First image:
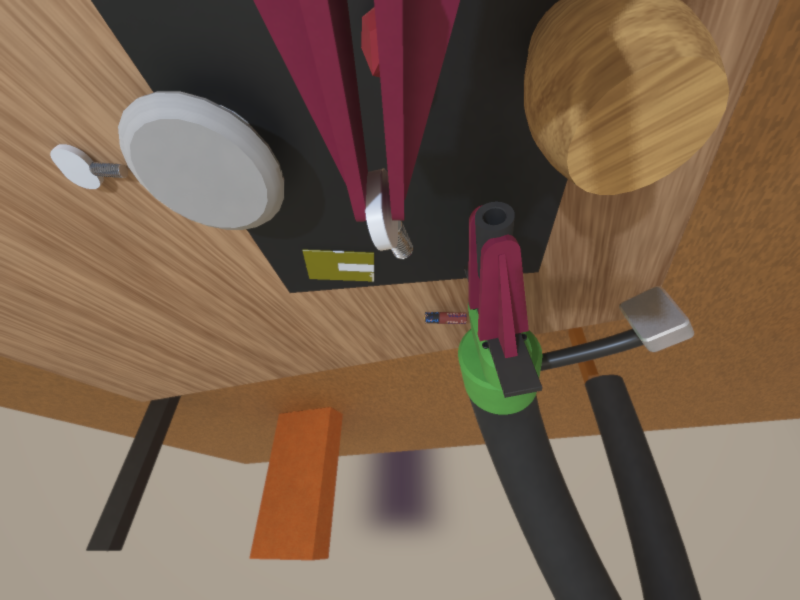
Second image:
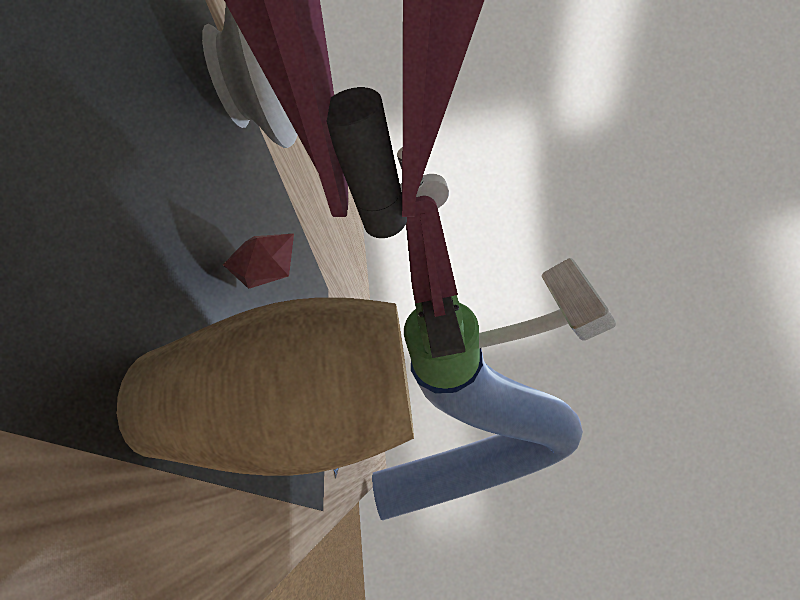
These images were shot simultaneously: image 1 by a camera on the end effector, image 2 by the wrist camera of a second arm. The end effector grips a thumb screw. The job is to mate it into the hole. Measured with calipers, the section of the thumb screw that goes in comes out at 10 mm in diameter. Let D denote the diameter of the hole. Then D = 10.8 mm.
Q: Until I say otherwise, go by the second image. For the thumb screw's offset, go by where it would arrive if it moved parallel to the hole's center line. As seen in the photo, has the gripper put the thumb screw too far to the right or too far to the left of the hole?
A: It has put it too far to the right.

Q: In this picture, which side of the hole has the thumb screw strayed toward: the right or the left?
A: It has strayed toward the right.

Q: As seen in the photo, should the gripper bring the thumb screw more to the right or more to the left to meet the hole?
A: It should bring it more to the left.

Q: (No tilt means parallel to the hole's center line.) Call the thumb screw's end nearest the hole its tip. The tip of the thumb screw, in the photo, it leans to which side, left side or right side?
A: left

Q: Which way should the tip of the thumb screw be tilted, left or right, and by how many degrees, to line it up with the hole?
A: Right, 7 degrees

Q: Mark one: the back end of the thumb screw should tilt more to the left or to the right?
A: left

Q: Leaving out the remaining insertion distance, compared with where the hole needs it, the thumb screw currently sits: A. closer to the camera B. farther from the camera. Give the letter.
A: B

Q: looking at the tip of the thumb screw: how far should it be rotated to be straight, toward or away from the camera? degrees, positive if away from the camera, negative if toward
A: +2°

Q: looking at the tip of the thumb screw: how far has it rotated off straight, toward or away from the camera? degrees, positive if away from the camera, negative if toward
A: -2°
